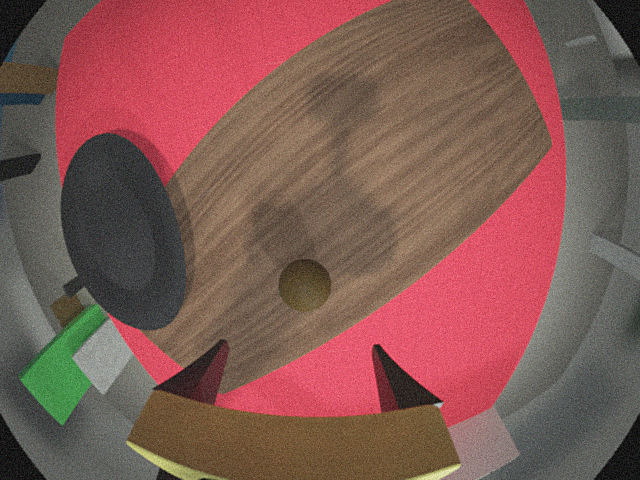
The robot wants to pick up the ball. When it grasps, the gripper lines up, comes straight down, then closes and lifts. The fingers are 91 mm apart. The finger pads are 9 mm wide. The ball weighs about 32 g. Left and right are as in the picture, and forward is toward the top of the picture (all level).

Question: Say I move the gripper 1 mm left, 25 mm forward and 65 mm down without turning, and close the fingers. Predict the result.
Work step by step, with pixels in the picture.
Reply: Open fingertips: (246, 265) and (357, 267)
Their height above the table: 32 mm
Way in: clear.
The fingers overlap it by 6 mm from their tips.
They only catch its edge, so the first finger pushes it aside.
Answer: A finger catches its edge, and pushes it aside.

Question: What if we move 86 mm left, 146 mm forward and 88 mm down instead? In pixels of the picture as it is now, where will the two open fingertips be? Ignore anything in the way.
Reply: (164, 133) and (252, 119)

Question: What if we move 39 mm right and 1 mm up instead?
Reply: (288, 349) and (428, 342)

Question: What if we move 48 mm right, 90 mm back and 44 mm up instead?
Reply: (307, 458) and (420, 446)

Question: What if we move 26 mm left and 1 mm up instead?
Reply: (193, 339) and (329, 351)
